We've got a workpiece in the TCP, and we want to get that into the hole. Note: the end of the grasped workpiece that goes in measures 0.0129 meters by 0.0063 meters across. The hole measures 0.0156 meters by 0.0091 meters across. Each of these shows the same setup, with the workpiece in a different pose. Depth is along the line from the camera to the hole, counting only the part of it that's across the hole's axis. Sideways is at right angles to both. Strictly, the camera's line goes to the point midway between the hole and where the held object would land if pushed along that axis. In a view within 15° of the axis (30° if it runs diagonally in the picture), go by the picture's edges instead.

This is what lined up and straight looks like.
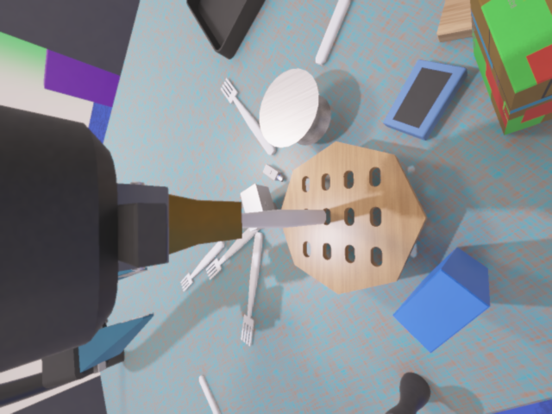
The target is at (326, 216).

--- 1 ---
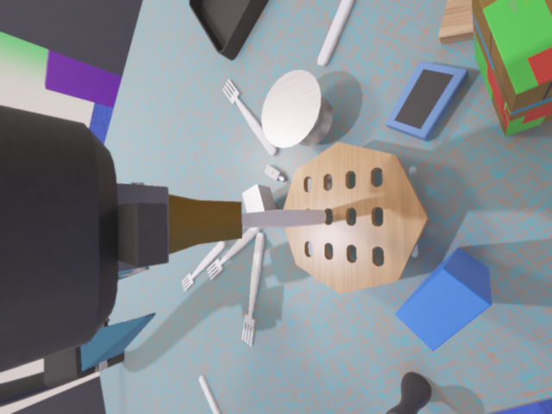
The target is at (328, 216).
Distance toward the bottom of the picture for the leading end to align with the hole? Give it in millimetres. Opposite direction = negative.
0
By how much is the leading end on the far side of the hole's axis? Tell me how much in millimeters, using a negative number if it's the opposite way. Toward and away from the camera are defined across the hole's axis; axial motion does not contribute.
1

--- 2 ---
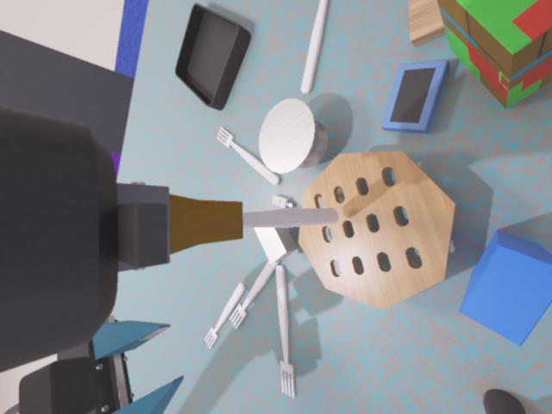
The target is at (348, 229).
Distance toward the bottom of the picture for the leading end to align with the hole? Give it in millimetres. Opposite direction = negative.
12
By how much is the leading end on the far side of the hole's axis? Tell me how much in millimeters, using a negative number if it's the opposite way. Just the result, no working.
5

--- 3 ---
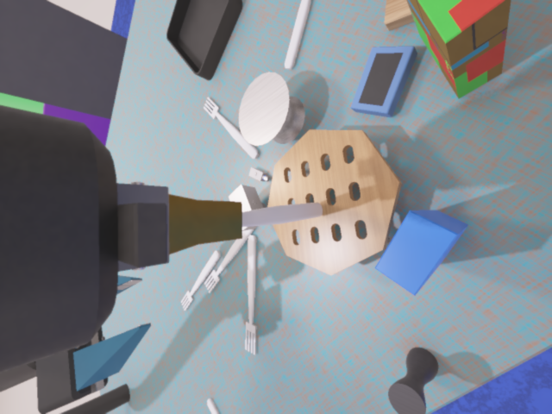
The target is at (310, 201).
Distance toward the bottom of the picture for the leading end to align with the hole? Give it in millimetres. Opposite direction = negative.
-7
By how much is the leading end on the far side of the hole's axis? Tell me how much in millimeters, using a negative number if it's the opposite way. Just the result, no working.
-11

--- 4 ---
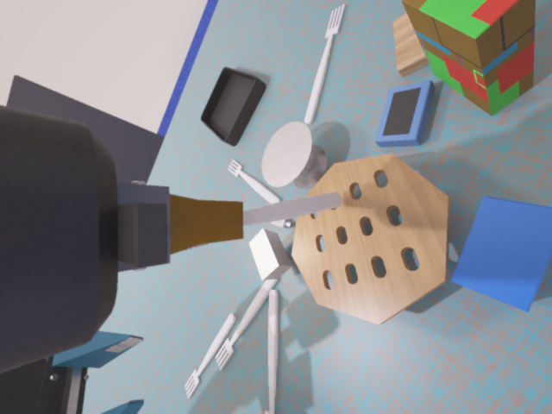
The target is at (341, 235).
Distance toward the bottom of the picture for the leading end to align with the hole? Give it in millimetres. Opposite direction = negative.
27
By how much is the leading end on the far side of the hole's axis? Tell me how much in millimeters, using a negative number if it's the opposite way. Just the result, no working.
12

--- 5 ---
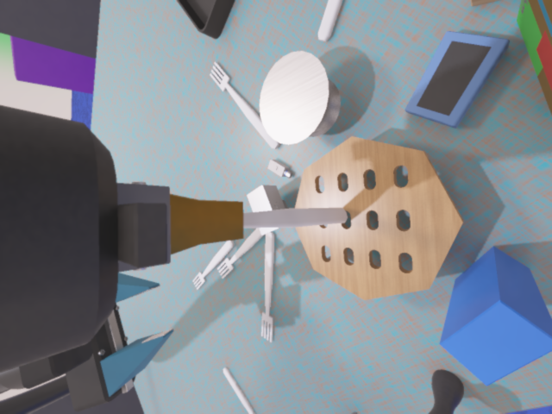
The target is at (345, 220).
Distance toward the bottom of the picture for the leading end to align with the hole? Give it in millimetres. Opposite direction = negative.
4

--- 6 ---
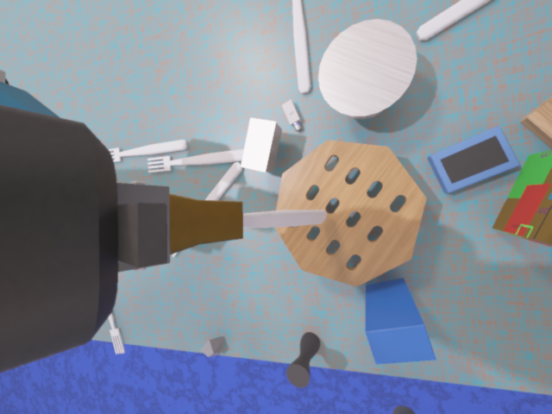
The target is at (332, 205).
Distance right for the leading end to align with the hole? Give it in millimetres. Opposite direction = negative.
6
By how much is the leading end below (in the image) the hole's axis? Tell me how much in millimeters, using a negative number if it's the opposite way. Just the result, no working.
9

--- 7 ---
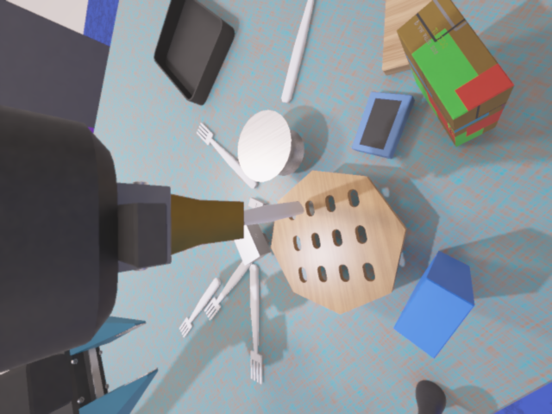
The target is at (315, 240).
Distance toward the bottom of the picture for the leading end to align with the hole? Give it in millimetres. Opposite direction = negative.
33
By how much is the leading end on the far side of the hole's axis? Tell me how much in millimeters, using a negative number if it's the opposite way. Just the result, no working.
6
